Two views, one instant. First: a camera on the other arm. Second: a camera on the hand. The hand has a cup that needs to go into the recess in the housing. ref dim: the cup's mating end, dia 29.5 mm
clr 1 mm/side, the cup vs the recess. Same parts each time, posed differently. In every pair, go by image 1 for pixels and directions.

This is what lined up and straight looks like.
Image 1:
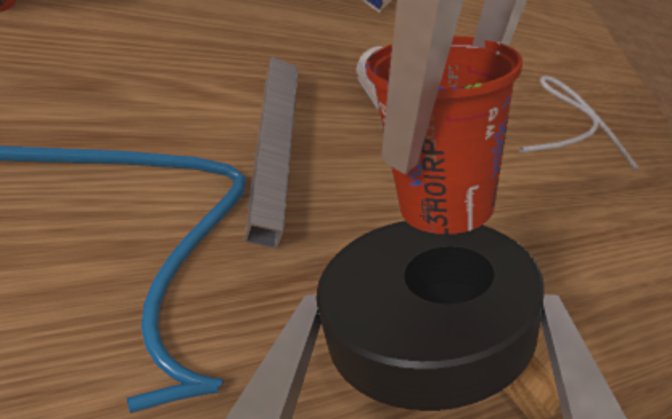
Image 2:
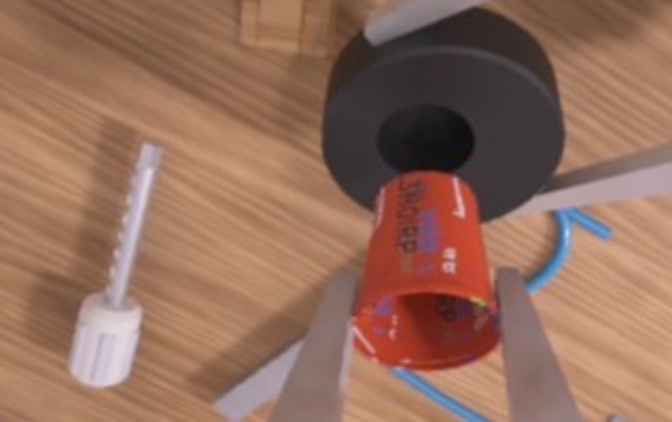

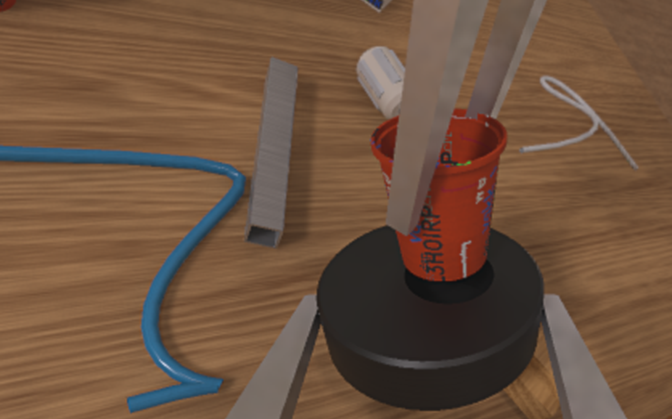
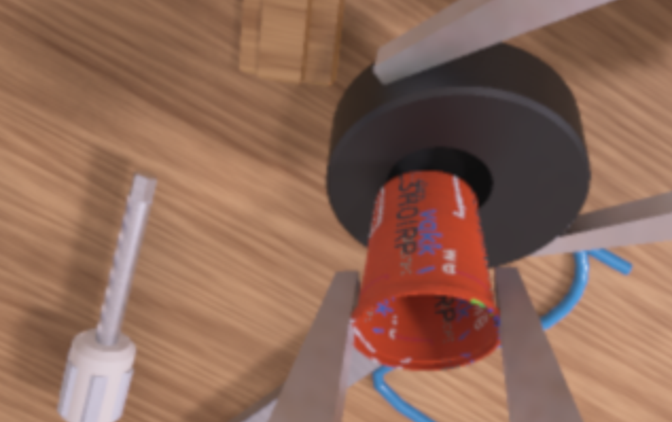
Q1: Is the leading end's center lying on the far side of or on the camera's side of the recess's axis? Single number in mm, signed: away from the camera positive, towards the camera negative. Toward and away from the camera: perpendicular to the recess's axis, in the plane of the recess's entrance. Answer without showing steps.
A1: 5.4

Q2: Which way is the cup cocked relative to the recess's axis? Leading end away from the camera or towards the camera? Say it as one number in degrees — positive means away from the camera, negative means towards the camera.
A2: 0

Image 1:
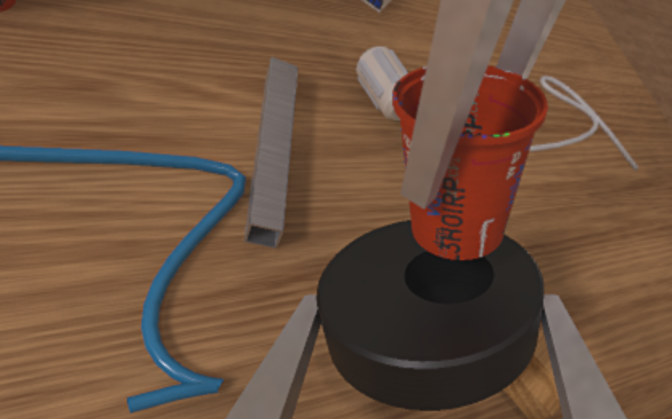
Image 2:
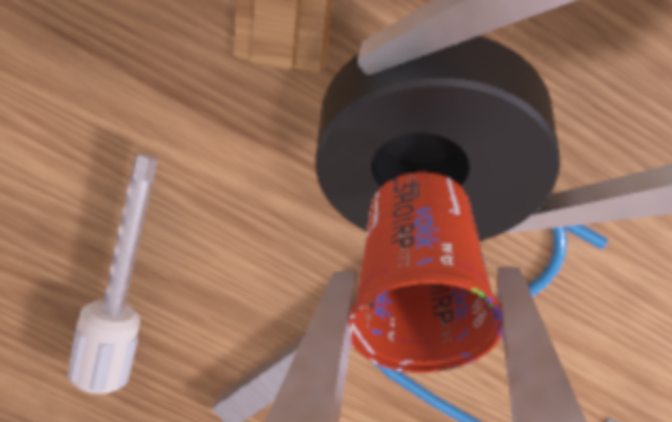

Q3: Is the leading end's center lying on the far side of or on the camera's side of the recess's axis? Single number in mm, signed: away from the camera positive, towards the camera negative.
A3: -1.8

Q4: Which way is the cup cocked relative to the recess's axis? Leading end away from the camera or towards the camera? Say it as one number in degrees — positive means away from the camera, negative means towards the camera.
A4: 5
